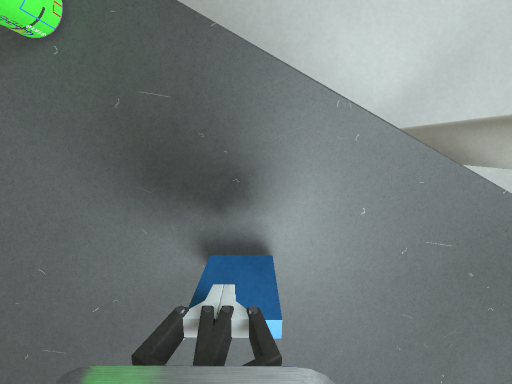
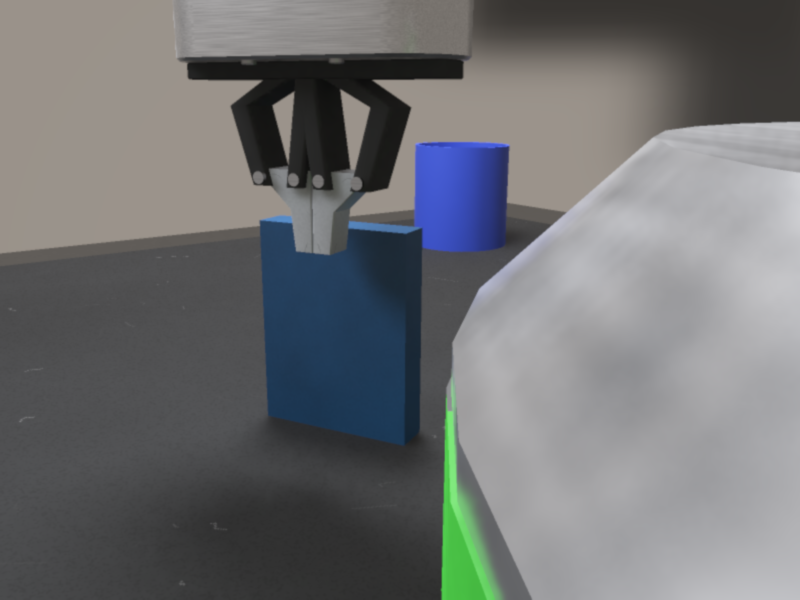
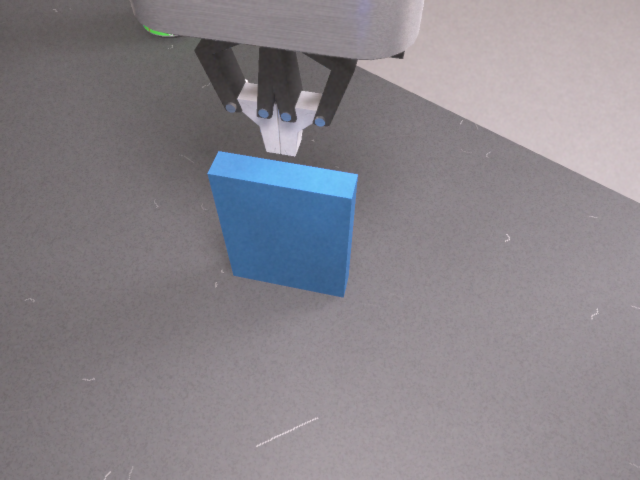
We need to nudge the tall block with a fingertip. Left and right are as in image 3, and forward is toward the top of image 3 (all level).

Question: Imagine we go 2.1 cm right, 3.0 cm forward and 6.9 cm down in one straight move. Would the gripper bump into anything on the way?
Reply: No
